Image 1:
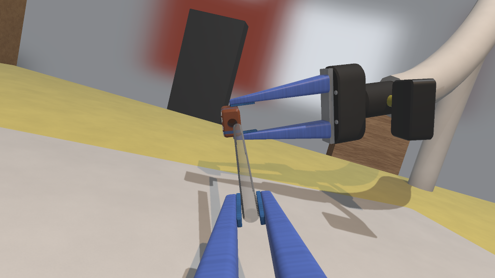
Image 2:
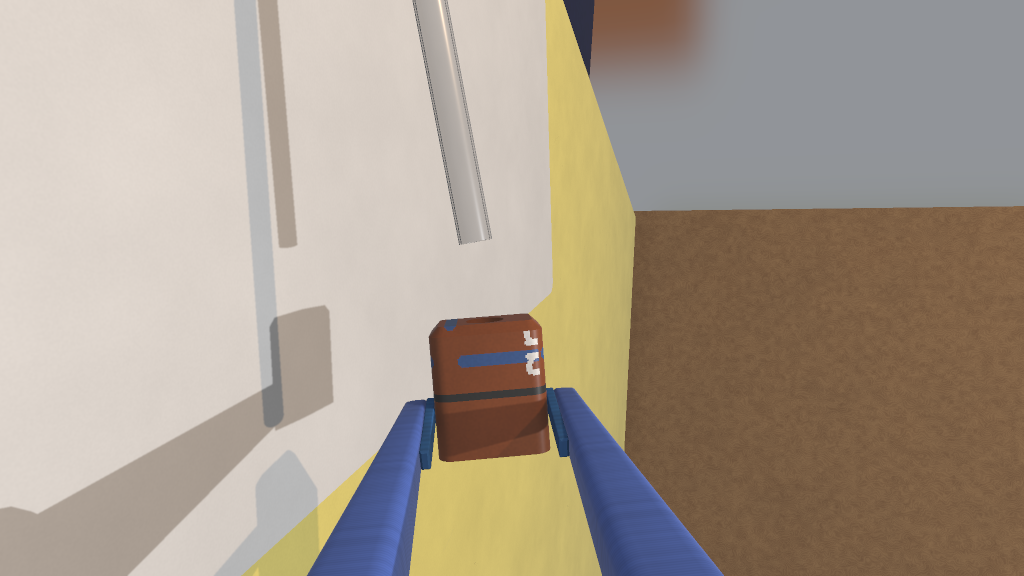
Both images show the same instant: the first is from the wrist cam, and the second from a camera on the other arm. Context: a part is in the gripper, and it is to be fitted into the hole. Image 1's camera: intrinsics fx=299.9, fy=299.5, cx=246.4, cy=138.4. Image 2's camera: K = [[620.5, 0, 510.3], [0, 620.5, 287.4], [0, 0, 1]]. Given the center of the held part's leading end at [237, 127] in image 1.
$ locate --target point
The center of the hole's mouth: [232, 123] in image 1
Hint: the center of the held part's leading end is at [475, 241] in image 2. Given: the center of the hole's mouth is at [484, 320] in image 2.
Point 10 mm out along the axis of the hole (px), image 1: [232, 125]
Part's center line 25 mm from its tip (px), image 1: [238, 136]
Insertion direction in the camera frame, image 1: [-0.08, -0.23, 0.97]
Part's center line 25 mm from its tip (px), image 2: [457, 144]
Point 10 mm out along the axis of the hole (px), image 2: [481, 282]
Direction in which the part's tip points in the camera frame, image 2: [0.18, 0.98, 0.06]
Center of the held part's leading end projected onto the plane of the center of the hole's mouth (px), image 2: [481, 322]
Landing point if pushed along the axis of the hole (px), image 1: [236, 123]

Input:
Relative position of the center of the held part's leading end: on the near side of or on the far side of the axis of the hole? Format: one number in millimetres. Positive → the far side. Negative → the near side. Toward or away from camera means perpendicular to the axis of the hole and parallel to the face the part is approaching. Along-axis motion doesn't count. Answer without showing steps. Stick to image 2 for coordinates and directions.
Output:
-4.1

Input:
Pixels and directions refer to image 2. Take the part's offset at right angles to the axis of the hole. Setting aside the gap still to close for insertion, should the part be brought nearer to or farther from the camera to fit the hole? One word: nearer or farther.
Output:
farther

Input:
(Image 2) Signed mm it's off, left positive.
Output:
0.7 mm

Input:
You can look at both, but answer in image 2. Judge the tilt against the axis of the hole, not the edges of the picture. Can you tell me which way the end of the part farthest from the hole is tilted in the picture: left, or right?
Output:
Left

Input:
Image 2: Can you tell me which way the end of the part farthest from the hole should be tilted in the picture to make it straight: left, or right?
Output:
Right

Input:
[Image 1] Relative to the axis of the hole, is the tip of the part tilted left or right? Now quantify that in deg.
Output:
0.4° right

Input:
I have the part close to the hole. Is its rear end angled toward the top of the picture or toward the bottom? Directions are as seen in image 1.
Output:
Bottom

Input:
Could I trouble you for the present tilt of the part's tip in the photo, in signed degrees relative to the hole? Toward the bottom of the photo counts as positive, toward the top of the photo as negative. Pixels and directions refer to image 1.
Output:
-6.3°
